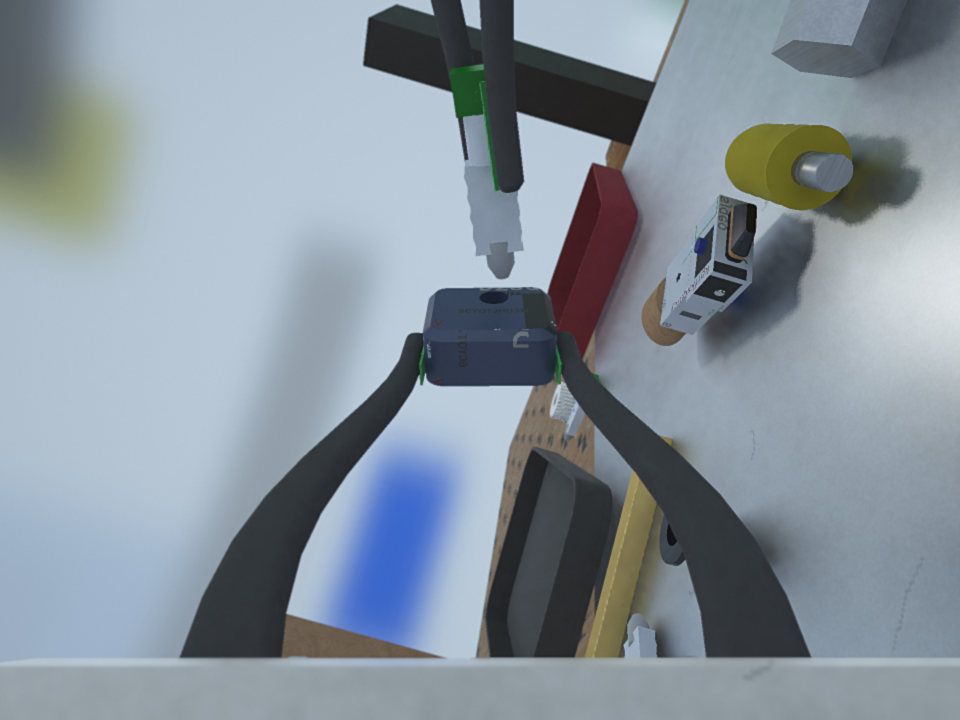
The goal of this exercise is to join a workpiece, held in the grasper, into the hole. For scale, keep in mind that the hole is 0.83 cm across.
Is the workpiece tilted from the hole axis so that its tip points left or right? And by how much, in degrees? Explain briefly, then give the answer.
Tip at (502, 276)
50 mm back along its center line: (479, 82)
If it were straight, that would be at (503, 79)
The difference has a component of 24.2 px left
At about 4.28 px/mm, that's 24.2 / 4.28 = 5.7 mm
Its back end leans asin(5.7 / 50) = 7° that way, so its tip points right
Final answer: 7 degrees right
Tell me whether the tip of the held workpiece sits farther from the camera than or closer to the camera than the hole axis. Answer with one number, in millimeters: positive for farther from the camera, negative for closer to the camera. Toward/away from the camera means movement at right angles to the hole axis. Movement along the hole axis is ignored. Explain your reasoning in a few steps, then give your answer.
Tip at (502, 276), hole at (493, 297)
Gap along the axis ≈ 6.7 mm
Pushed straight in, it lands at (502, 298)
Its miss has a component of 0.6 px closer to the camera
Scale that way ≈ 1.54 px/mm
Offset = 0.6 / 1.54 = 0.4 mm
Final answer: -0.4
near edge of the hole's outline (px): (493, 304)
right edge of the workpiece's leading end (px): (509, 275)
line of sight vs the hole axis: 64 degrees
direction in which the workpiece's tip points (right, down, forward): [0.13, 0.83, 0.54]
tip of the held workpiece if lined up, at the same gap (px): (493, 275)
